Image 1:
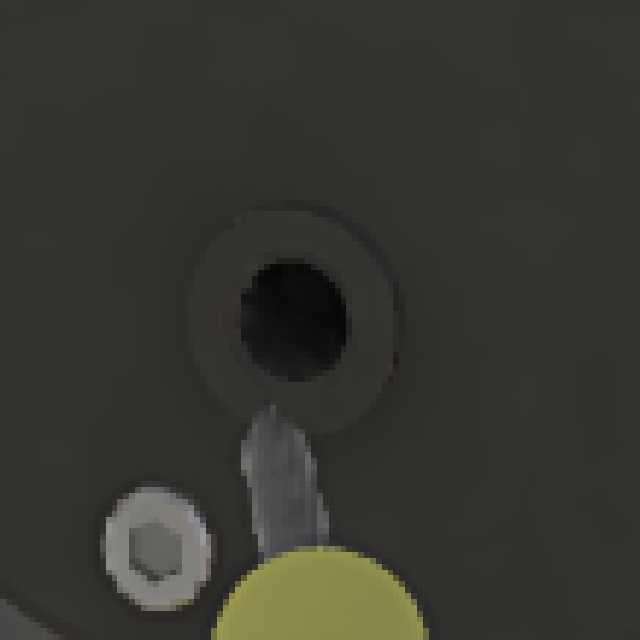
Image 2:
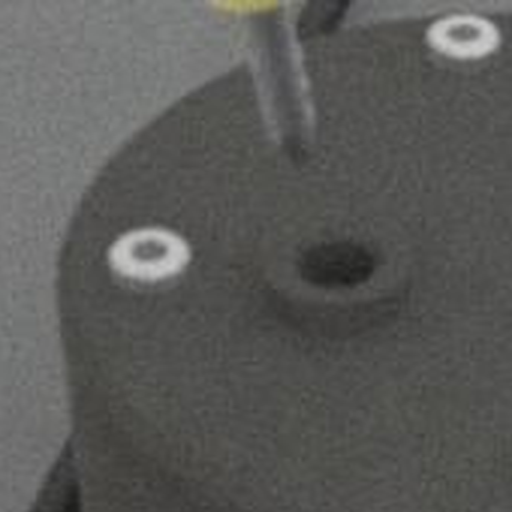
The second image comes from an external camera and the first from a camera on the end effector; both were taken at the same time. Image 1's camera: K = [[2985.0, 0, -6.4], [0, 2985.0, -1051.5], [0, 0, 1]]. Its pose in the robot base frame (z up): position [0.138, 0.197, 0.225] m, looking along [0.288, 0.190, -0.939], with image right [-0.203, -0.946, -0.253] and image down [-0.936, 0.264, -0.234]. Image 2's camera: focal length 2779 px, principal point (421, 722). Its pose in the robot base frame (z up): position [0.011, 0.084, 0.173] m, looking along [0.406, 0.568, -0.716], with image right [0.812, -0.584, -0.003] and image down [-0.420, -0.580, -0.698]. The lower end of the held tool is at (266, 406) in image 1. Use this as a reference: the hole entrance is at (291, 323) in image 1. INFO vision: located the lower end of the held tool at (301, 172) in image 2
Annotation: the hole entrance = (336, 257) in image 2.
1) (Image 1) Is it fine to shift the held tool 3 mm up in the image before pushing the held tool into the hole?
Not yet. Swing the held tool's tail end 15° left and 13° up in the image, pivoting on its tip. Then make that move, and guide it straight in.
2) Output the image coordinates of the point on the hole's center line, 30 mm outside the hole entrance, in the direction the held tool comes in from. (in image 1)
(191, 447)
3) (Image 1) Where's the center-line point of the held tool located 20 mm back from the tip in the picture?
(308, 601)
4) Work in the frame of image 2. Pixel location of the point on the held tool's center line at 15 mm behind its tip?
(272, 45)
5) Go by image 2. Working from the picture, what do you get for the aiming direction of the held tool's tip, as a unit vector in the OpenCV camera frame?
[0.10, 0.43, 0.90]
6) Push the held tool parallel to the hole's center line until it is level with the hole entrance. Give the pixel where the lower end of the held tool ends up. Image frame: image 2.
(305, 265)
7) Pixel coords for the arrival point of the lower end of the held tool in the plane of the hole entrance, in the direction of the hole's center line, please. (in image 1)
(291, 372)
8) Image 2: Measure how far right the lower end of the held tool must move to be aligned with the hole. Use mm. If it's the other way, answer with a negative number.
2
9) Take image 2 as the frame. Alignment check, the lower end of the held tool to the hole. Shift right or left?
right
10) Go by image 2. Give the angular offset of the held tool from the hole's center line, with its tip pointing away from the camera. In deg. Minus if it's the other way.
19
